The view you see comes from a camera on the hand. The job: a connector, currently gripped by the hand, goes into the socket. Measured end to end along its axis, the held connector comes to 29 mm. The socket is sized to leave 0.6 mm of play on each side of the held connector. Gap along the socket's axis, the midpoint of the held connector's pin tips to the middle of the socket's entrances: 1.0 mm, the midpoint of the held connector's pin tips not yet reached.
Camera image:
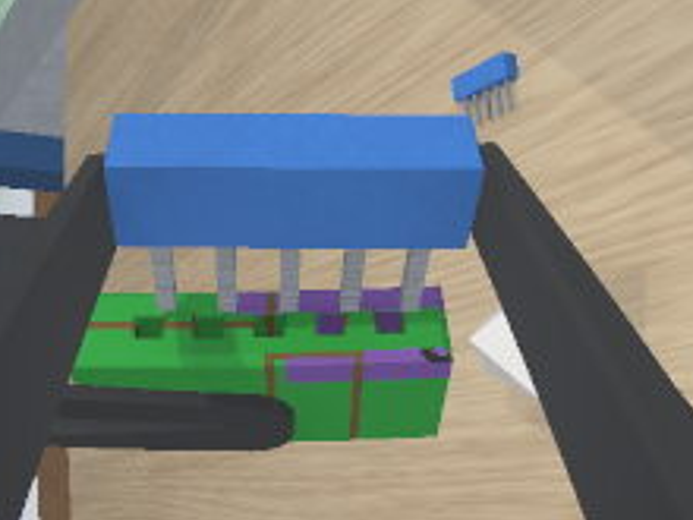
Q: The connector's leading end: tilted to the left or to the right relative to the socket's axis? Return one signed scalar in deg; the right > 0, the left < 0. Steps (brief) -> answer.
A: Leading end at (288, 305)
20 mm back along its center line: (292, 197)
If it were straight, that would be at (284, 195)
The difference has a component of 7.9 px to the right
At about 8.61 px/mm, that's 7.9 / 8.61 = 0.9 mm
Its back end leans asin(0.9 / 20) = 3° that way, so its leading end points to the left
Final answer: -3

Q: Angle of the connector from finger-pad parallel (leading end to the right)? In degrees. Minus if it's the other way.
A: -3

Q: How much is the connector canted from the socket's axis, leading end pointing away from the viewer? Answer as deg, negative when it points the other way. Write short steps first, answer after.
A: Leading end at (288, 305)
20 mm back along its center line: (292, 197)
If it were straight, that would be at (284, 195)
The difference has a component of 1.9 px toward the viewer
At about 5.94 px/mm, that's 1.9 / 5.94 = 0.3 mm
Its back end leans asin(0.3 / 20) = 1° that way, so its leading end points away from the viewer
Final answer: 1

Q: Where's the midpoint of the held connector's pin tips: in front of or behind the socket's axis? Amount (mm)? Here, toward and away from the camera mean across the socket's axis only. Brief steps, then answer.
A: Leading end at (288, 305), socket at (269, 323)
Gap along the axis ≈ 1.0 mm
Pushed straight in, it lands at (288, 309)
Its miss has a component of 12.9 px away from the viewer
Scale that way ≈ 5.88 px/mm
Offset = 12.9 / 5.88 = 2.2 mm
Final answer: behind, 2.2 mm
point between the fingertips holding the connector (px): (293, 181)
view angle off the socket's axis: 38°
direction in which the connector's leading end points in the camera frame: [0.01, 0.74, 0.68]
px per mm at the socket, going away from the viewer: 5.9
